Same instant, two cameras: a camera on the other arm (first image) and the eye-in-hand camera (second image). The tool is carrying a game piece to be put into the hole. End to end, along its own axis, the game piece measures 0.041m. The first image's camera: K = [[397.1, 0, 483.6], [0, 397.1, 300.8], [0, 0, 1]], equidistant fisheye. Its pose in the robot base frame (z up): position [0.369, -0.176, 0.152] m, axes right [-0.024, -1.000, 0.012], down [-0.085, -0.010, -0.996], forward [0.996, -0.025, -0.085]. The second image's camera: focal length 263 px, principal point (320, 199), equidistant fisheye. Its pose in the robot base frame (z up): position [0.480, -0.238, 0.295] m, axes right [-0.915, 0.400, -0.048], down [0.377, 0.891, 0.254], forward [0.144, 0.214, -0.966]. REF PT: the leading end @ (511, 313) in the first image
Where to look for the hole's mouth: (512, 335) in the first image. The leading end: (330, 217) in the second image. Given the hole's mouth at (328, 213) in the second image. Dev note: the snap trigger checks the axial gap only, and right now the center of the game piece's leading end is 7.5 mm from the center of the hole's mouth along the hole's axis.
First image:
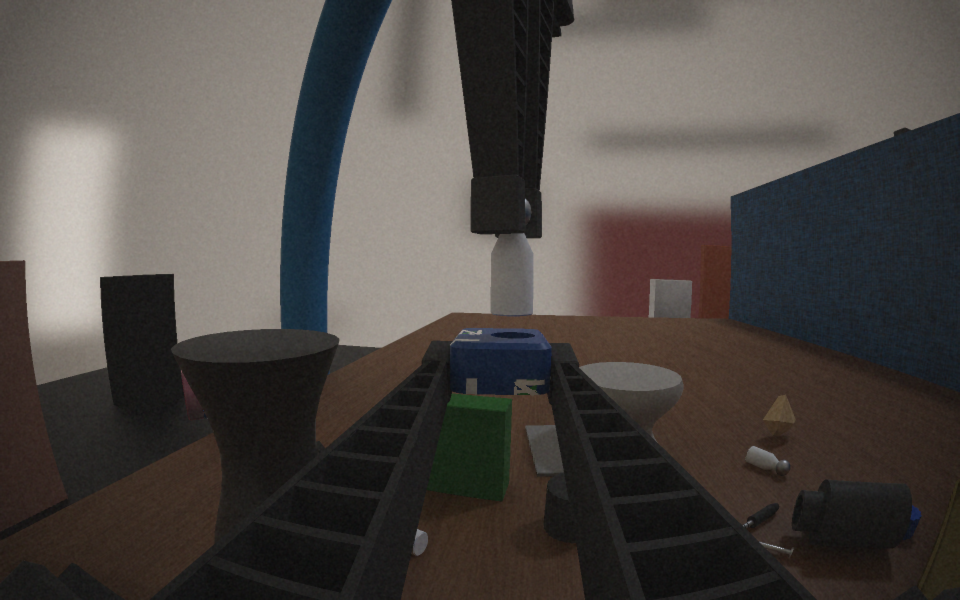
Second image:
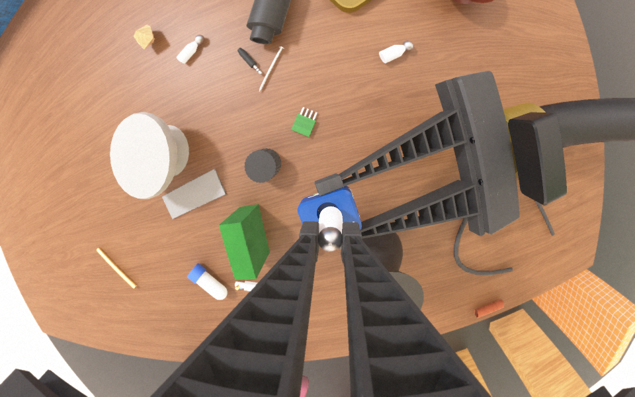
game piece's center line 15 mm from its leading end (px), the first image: (512, 269)
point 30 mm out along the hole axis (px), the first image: (514, 248)
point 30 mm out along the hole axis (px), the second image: (325, 230)
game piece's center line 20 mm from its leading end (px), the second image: (330, 228)
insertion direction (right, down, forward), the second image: [0.07, -0.26, 0.96]
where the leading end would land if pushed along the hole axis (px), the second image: (331, 213)
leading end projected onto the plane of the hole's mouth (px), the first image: (511, 335)
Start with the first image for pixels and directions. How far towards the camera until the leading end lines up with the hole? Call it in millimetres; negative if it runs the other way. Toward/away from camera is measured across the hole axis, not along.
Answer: -1.9
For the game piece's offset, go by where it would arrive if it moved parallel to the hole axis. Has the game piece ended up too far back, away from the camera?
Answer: No
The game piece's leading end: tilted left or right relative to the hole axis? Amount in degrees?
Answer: 0°
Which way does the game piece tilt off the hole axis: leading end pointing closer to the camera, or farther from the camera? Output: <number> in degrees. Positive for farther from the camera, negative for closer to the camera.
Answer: 1
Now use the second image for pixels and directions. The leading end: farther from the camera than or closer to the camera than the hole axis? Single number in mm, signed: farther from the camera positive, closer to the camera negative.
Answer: -0.3
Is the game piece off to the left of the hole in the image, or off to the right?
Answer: It's off to the right.
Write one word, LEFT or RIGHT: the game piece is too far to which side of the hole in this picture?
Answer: RIGHT
